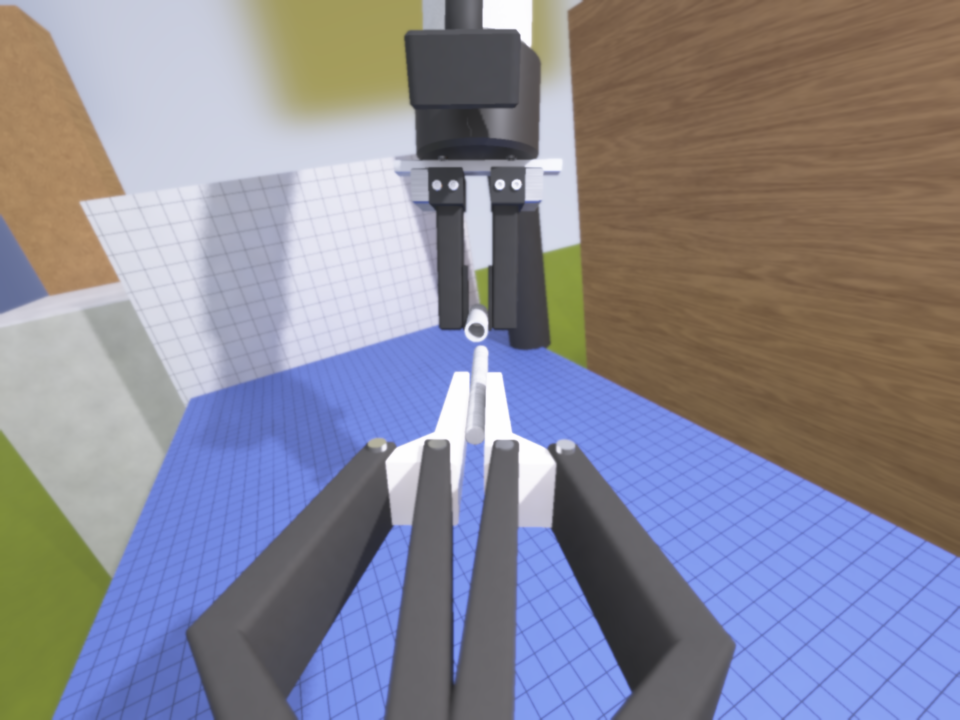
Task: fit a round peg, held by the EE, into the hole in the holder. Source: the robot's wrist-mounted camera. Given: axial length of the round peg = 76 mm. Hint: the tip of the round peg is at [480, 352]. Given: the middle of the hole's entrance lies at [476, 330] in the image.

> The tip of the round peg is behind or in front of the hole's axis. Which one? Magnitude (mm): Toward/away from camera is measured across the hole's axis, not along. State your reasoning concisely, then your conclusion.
Leading end at [480, 352], hole at [476, 330]
Gap along the axis ≈ 8.1 mm
Pushed straight in, it lands at [481, 347]
Its miss has a component of 15.6 px away from the viewer
Scale that way ≈ 1.93 px/mm
Offset = 15.6 / 1.93 = 8.1 mm
Answer: Behind, 8.1 mm
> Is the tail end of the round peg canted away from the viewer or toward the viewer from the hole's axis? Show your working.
If it were straight, the round peg would be seen about 18° from end-on
It's seen about 20° from end-on
Its tail end leans 20 - 18 = 2° away from the viewer, so its leading end points toward the viewer
Answer: Away
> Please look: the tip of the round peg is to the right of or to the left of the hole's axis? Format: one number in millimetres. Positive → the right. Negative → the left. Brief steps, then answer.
Leading end at [480, 352], hole at [476, 330]
Gap along the axis ≈ 8.1 mm
Pushed straight in, it lands at [481, 347]
Its miss has a component of 6.5 px to the right
Scale that way ≈ 2.01 px/mm
Offset = 6.5 / 2.01 = 3.2 mm
Answer: 3.2
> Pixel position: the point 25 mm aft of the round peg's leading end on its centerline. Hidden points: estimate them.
[479, 372]
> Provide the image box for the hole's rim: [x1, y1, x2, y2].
[467, 322, 484, 339]
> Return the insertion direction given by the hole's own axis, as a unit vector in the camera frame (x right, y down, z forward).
[0.02, -0.32, 0.95]
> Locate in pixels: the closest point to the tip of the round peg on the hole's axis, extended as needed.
[475, 335]
